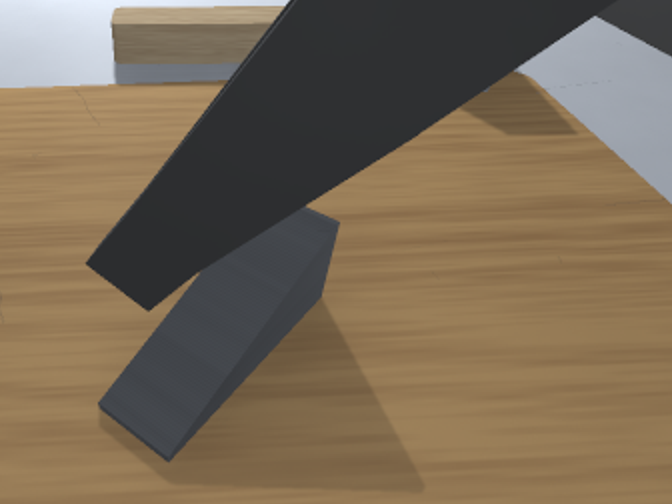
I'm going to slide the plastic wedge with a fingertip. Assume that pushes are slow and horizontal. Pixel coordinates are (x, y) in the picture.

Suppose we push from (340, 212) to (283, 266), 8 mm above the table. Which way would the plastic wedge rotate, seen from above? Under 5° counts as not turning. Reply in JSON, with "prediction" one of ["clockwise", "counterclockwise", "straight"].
{"prediction": "straight"}
